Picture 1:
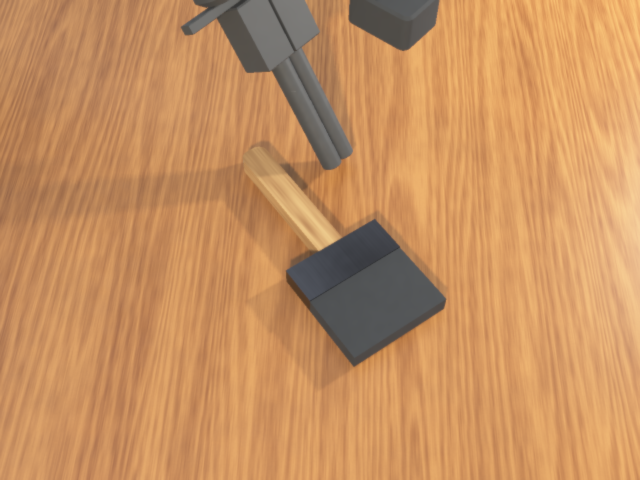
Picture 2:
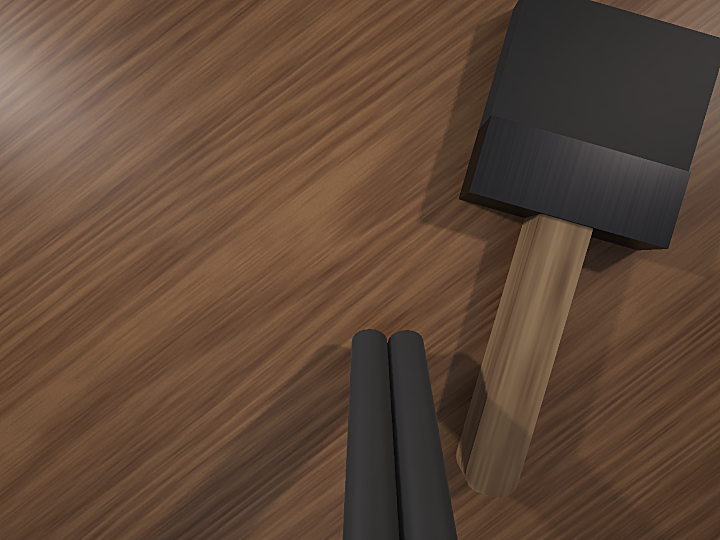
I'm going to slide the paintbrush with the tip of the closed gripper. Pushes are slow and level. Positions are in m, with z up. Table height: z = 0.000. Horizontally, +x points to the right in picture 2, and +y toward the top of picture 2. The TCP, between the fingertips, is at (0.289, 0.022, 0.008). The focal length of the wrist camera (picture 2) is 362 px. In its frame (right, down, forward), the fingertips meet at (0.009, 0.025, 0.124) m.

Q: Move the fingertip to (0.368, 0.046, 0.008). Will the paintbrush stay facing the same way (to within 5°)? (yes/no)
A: no

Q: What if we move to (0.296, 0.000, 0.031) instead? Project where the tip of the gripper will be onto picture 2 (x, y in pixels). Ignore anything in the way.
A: (415, 436)

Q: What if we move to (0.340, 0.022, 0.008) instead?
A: (536, 342)
